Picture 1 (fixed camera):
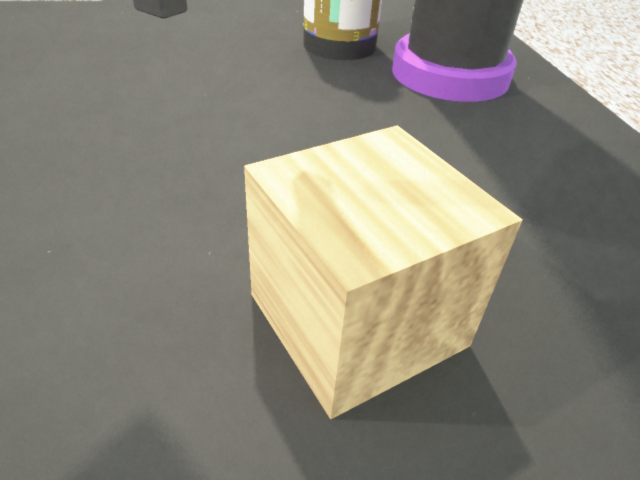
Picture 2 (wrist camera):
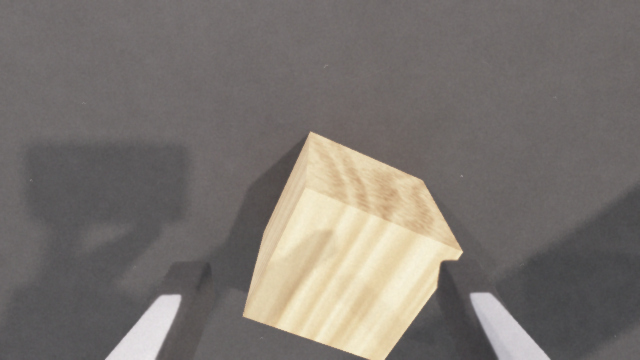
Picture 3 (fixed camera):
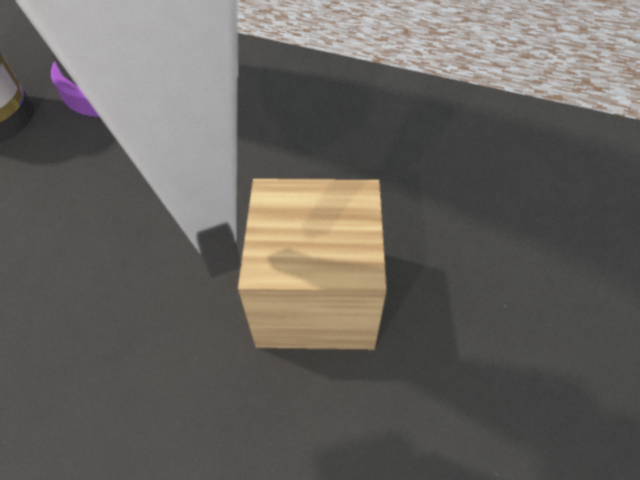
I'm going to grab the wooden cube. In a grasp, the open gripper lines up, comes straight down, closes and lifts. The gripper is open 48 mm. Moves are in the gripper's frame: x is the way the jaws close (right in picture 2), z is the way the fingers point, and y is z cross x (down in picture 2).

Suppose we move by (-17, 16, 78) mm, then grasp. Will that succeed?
No

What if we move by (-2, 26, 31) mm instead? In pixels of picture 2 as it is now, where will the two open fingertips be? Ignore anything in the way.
(243, 283) and (395, 281)
